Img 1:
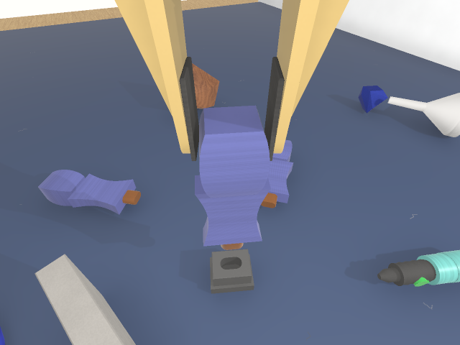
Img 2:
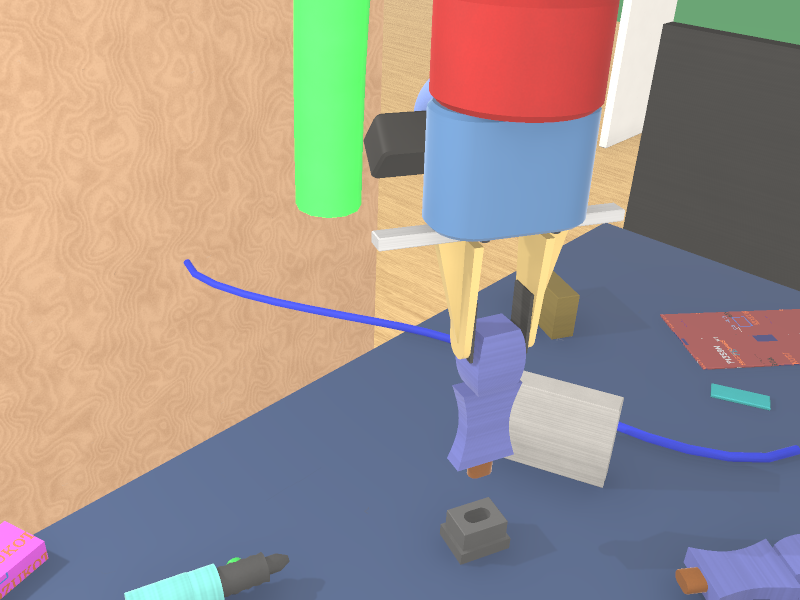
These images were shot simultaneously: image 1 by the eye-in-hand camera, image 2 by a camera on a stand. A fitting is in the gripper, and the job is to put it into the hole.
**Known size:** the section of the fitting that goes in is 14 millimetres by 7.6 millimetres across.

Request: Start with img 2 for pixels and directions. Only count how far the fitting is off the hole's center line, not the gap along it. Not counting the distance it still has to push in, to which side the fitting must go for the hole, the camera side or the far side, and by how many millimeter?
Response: To the camera side, 2 mm.
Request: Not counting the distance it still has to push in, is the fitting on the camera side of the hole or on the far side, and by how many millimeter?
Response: On the far side, 2 mm.
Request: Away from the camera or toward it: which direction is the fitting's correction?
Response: Toward the camera.
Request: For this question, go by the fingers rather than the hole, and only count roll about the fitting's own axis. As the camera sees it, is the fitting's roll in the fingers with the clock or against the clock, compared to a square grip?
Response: against the clock
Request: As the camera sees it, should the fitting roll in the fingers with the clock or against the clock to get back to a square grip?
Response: with the clock
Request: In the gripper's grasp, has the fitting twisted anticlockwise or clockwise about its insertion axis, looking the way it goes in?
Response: Anticlockwise
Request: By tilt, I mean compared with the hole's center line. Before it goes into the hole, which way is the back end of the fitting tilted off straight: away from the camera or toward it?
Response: The back end is tilted 2° away from the camera.
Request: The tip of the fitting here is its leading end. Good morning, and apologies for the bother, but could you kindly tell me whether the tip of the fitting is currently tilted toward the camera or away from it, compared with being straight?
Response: Toward
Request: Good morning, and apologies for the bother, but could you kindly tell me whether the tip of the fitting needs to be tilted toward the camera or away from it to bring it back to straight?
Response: Away
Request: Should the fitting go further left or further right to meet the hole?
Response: right
